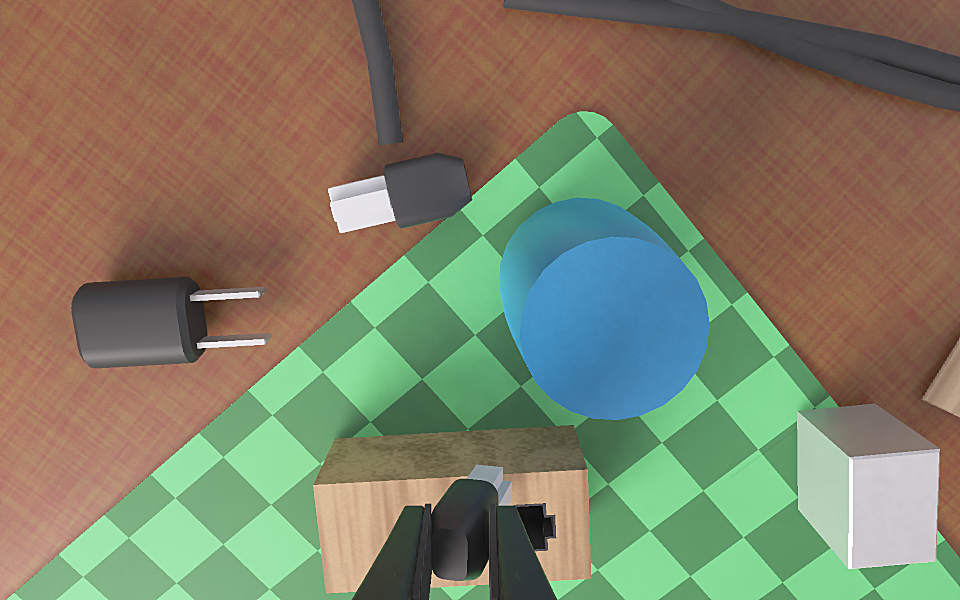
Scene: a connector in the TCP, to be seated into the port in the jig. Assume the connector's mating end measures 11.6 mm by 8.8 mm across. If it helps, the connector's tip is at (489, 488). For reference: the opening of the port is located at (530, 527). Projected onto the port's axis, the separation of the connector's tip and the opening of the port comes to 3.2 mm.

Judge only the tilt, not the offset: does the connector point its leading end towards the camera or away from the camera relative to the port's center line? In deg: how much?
Away, 6°
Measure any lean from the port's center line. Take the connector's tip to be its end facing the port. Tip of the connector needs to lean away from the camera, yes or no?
No
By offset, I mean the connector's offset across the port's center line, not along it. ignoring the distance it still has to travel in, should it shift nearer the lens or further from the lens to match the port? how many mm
further from the lens, 13.2 mm
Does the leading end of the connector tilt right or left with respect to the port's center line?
Right
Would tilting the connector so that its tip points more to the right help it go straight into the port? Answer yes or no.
no
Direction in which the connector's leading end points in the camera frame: [0.24, -0.14, 0.96]
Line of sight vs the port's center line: 30°
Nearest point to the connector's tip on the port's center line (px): (531, 534)
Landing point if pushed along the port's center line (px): (489, 482)
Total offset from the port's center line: 16.2 mm
